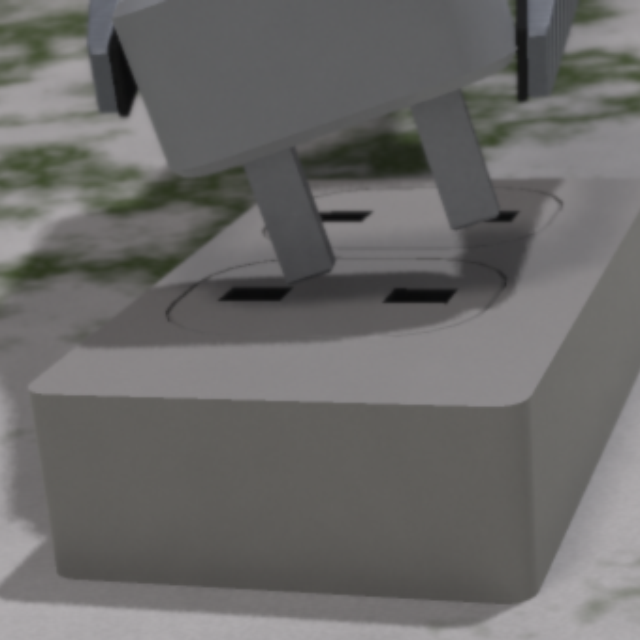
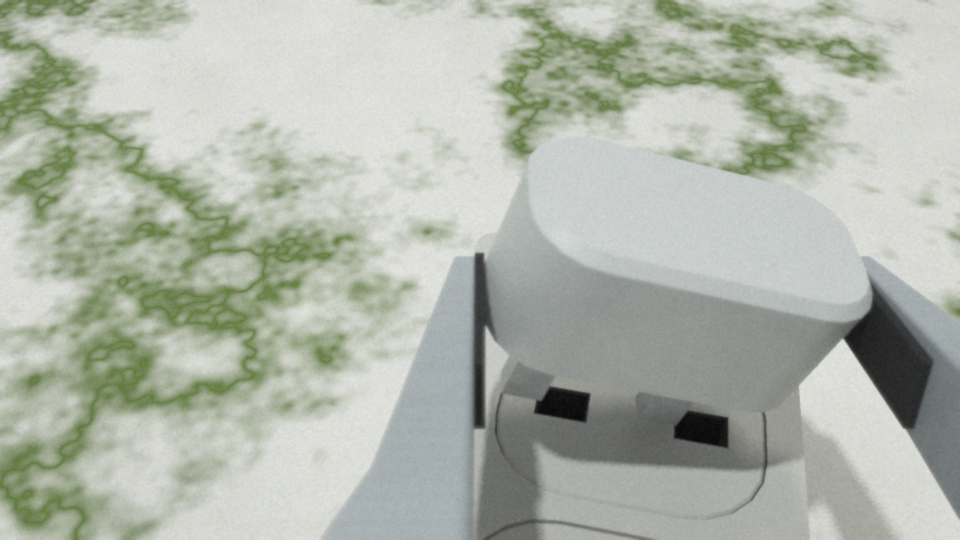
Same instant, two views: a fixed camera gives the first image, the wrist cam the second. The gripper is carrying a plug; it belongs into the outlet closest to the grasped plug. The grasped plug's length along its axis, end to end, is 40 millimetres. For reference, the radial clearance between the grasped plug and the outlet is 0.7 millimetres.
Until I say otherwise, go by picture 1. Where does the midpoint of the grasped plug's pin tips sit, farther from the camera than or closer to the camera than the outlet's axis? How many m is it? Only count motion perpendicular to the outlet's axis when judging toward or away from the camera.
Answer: Farther, 0.0007 m

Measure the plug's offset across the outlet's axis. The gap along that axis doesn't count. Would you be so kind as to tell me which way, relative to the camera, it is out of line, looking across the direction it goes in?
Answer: Away from the camera

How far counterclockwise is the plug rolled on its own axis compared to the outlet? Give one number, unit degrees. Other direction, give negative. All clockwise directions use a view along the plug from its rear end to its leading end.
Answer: 12

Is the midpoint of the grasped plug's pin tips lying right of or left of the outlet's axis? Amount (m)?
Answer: Right, 0.0077 m

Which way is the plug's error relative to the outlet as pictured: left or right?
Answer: Right

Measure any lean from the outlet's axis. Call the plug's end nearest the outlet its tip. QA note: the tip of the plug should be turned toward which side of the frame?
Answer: Left

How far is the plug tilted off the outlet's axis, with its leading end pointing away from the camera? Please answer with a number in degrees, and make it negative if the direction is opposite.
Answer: -4

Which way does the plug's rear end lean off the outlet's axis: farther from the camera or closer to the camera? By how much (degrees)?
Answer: Farther, 4°
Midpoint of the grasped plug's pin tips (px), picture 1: (393, 248)
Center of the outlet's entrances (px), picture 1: (337, 294)
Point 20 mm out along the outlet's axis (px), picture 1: (324, 138)
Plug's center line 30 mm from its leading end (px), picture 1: (313, 17)
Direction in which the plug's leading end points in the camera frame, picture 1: [0.33, 0.88, 0.33]
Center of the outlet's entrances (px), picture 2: (631, 415)
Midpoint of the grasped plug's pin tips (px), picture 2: (587, 400)
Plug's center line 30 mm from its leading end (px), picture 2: (673, 270)
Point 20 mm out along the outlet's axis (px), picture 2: (650, 329)
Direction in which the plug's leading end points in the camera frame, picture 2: [-0.29, 0.67, 0.69]
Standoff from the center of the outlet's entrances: 0.0053 m
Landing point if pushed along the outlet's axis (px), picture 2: (584, 421)
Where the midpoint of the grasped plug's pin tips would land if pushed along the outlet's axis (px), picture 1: (396, 288)

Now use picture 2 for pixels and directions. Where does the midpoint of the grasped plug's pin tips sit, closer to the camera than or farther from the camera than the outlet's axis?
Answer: Closer

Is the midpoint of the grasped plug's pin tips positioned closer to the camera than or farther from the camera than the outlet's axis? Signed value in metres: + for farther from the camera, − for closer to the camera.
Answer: -0.0033
